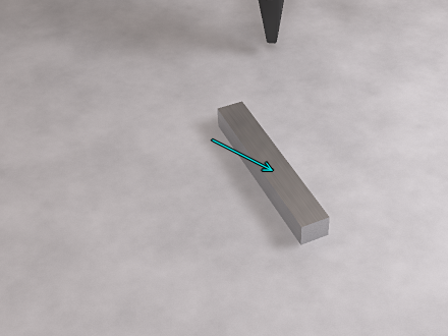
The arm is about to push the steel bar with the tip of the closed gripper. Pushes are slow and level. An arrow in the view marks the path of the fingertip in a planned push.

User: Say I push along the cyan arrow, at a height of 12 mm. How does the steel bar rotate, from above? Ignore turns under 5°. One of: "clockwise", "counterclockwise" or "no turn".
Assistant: clockwise
